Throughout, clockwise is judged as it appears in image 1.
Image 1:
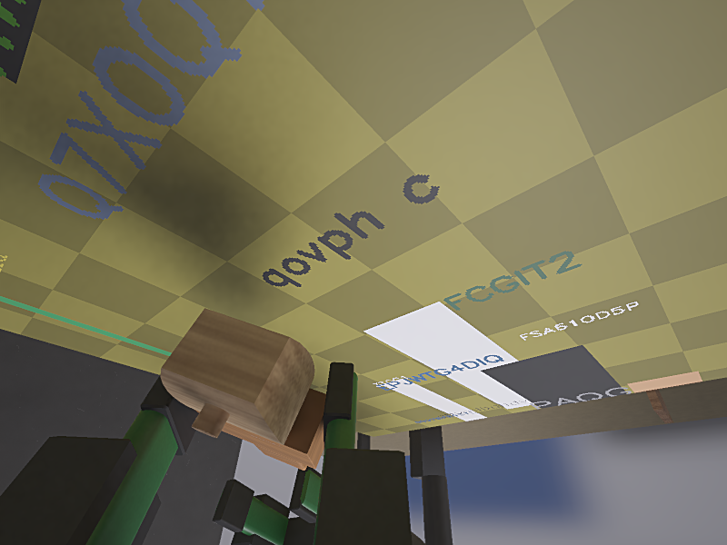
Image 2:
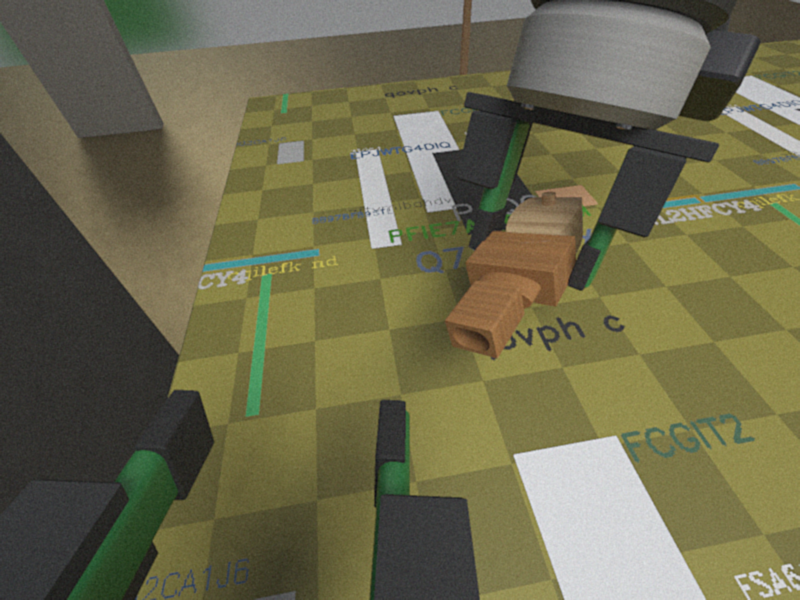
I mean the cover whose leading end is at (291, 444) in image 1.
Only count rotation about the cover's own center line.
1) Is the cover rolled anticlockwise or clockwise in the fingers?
Clockwise
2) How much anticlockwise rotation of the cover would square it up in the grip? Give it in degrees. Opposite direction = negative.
18
